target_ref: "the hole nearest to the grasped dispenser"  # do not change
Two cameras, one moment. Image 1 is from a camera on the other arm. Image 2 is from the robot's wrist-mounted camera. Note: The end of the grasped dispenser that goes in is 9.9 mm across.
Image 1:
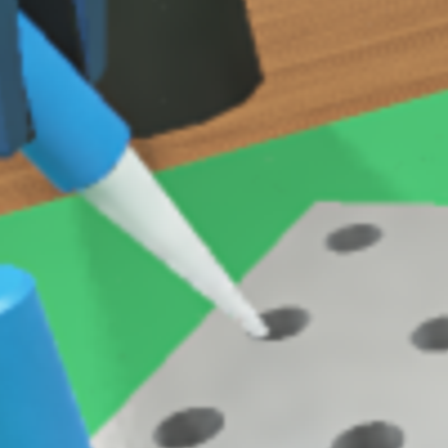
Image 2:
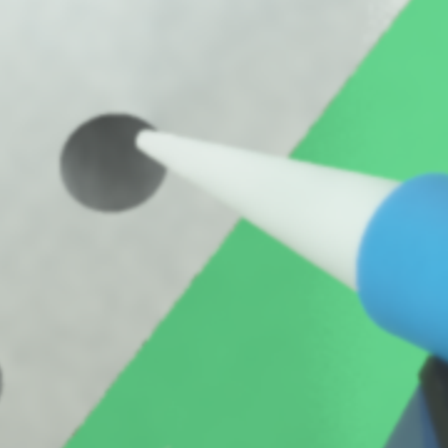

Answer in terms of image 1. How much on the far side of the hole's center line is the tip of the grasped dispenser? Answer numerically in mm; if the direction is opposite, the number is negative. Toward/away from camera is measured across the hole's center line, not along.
-2.5
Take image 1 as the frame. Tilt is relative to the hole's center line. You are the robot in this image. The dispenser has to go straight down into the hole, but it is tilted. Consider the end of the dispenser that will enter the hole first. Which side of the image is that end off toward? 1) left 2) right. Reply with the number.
2
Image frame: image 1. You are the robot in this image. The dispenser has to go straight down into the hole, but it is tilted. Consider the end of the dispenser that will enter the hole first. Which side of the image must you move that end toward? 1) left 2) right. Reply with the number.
1
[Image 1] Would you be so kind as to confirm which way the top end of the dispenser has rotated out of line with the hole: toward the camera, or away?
Toward
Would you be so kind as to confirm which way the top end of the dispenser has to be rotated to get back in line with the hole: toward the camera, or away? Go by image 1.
Away
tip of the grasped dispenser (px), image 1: (261, 332)
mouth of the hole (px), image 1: (278, 323)
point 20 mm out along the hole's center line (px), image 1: (249, 211)
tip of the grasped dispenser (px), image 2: (145, 140)
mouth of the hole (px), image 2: (113, 163)
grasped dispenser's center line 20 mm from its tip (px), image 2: (267, 190)
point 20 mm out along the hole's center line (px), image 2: (141, 260)
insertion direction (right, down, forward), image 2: [-0.09, -0.41, 0.91]
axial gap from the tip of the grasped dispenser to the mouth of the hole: 0.6 mm
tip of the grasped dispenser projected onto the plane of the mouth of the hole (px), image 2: (145, 138)
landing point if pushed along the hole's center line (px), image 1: (262, 336)
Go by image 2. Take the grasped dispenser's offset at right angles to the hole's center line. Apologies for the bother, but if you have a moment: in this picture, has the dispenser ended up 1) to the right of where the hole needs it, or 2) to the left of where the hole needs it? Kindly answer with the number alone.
1
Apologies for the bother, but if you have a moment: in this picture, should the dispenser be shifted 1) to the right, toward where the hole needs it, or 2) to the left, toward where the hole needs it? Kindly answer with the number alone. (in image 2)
2
